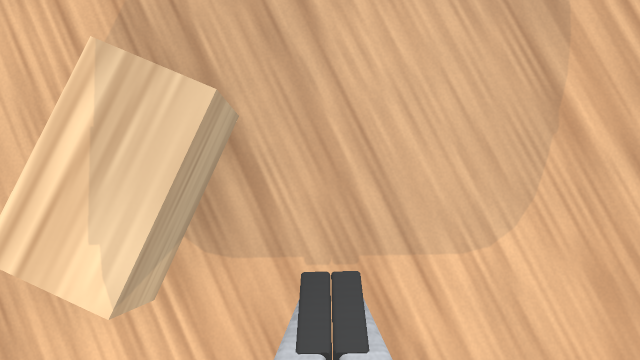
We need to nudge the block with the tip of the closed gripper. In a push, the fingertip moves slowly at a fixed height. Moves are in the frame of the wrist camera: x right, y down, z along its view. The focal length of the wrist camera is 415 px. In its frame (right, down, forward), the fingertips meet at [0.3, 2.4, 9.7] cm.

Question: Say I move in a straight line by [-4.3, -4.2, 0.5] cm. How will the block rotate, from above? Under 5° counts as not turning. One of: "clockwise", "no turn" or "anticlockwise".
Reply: anticlockwise

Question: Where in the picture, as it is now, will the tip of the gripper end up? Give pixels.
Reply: [157, 107]

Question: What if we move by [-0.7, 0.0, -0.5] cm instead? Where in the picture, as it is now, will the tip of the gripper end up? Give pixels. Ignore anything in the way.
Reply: [300, 287]
